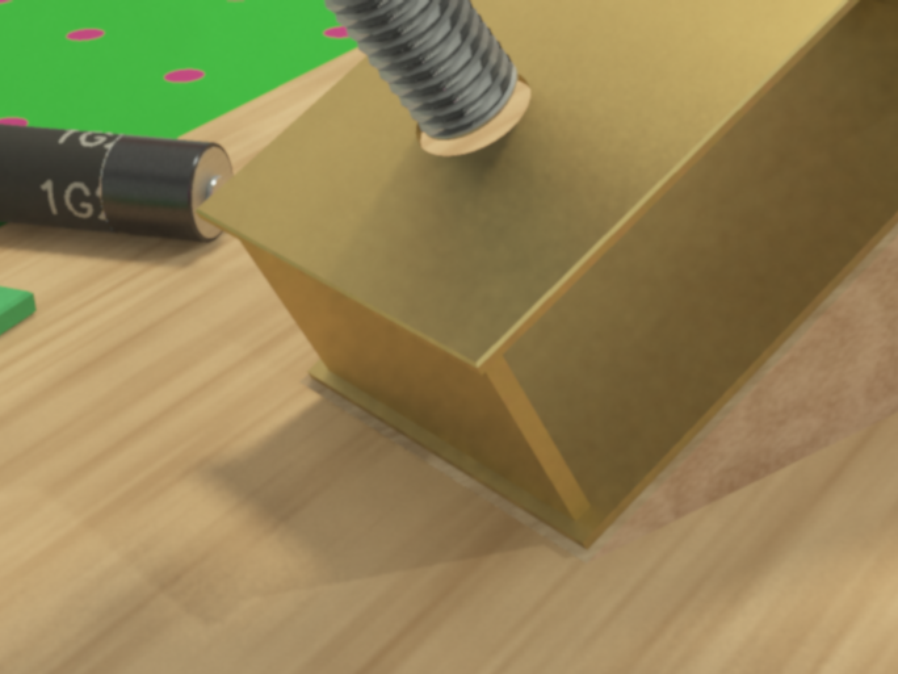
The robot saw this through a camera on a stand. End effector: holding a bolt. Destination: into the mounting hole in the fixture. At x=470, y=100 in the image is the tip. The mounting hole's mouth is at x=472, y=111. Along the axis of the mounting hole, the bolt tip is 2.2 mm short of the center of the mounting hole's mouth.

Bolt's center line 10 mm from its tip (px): x=432, y=48
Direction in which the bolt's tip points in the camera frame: [0.49, 0.58, 0.65]
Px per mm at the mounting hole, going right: 7.3
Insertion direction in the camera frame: [0.37, 0.64, 0.67]
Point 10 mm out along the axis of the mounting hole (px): x=443, y=56
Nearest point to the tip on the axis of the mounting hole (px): x=466, y=100
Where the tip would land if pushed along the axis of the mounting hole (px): x=476, y=112
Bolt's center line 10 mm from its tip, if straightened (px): x=440, y=44

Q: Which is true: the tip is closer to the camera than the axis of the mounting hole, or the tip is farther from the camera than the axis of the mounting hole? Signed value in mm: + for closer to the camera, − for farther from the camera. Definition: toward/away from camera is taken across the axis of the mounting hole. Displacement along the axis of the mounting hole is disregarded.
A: 0.6

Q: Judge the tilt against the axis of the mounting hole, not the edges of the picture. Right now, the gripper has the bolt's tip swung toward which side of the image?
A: Right

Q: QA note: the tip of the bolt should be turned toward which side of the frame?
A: Left
